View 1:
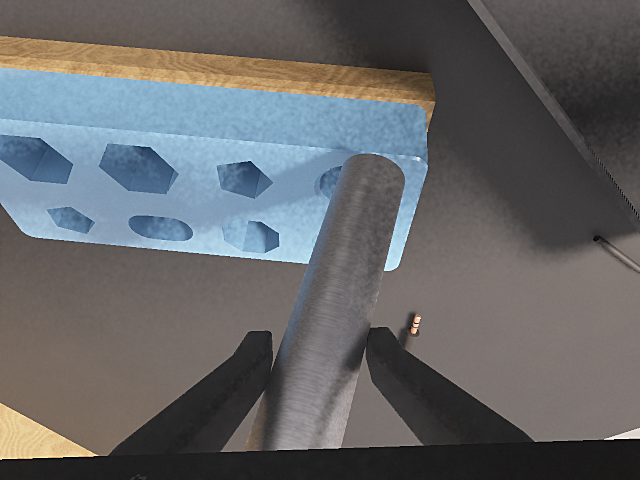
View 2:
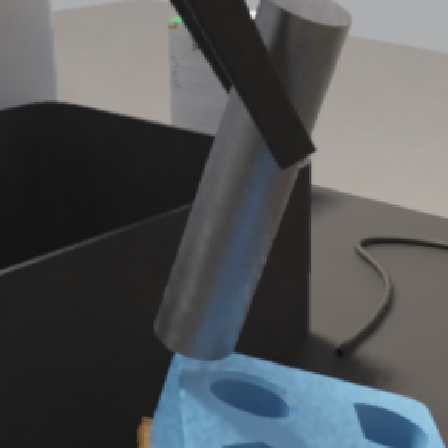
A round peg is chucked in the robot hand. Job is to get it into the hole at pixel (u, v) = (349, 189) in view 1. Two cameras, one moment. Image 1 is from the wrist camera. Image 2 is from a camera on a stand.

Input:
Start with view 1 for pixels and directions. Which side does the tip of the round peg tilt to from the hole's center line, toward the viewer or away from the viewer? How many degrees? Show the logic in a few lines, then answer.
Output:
If it were straight, the round peg would be seen about 49° from end-on
It's seen about 48° from end-on
Its rear end leans 49 - 48 = 1° toward the viewer, so its tip points away from the viewer
Answer: 1° away
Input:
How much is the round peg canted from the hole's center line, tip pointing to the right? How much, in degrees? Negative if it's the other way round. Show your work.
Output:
Tip at (372, 177)
50 mm back along its center line: (337, 297)
If it were straight, that would be at (366, 304)
The difference has a component of 29.6 px to the left
At about 3.35 px/mm, that's 29.6 / 3.35 = 8.8 mm
Its rear end leans asin(8.8 / 50) = 10° that way, so its tip points to the right
Answer: 10
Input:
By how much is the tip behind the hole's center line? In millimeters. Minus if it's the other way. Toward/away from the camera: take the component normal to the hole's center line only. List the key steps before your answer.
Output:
View 1: tip at (372, 177), hole at (349, 189)
View 2: tip at (194, 336), hole at (252, 393)
Let g be the gap along the axis, d the offset away from view 1's camera, and s the offset to the right in view 1
s ≈ 8.5 mm
In view 1 it looks -4.9 mm out along the axis: 0.77 g + 0.64 d - 0.02 s = -4.9
In view 2 it looks -20.4 mm across the axis (right is positive): 0.96 d - 0.27 s = -20.4
Solving: g = 9.5 mm, d = -18.9 mm
Answer: -18.9
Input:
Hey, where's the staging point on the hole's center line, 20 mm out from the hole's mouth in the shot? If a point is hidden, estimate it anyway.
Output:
(345, 231)
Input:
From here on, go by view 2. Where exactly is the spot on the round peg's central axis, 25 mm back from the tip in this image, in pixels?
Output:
(219, 262)
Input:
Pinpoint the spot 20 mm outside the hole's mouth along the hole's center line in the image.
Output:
(273, 331)
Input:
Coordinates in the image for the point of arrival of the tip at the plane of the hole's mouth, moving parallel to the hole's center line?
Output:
(184, 366)
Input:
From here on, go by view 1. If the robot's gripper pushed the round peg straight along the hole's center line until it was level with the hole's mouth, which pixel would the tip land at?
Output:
(373, 157)
